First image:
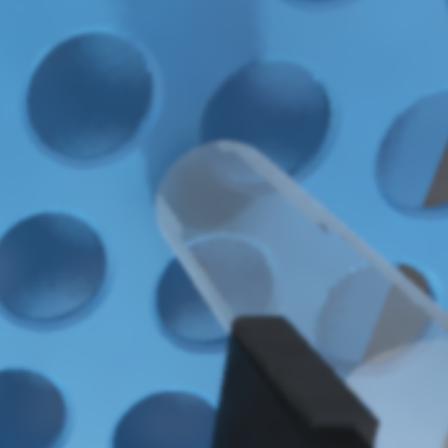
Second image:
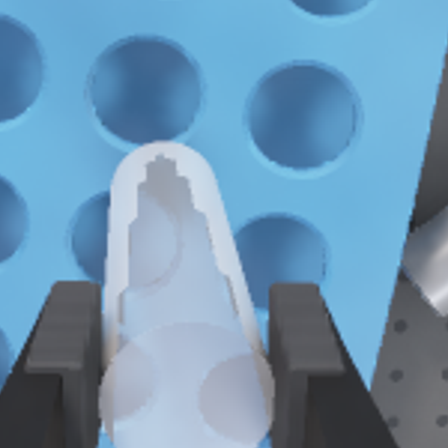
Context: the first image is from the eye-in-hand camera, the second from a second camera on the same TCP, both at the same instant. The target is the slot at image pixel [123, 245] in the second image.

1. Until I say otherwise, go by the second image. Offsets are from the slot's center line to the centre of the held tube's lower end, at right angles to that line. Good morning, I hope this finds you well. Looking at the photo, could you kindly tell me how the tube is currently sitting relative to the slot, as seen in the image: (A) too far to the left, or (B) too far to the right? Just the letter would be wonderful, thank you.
B

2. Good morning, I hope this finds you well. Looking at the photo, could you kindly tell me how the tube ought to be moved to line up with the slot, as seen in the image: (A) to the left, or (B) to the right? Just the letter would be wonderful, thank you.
A

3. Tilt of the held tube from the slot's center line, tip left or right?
left

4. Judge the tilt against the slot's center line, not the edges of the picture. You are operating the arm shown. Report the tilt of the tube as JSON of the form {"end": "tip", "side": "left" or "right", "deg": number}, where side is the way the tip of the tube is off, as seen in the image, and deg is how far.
{"end": "tip", "side": "left", "deg": 3}

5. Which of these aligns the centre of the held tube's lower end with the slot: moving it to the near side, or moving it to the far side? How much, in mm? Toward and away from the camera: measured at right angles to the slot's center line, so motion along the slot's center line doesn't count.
13.5 mm to the far side

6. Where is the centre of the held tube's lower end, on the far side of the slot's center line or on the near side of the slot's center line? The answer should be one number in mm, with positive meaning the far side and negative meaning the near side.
-13.5
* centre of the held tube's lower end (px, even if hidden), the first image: (215, 199)
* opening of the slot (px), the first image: (270, 126)
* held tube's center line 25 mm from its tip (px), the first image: (253, 243)
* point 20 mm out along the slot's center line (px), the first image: (312, 155)
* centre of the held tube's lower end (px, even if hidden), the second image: (164, 192)
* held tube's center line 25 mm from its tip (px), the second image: (168, 231)
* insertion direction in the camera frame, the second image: [0.01, -0.31, 0.95]
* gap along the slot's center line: 2.6 mm
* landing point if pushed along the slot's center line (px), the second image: (164, 188)
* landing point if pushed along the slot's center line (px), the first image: (211, 195)
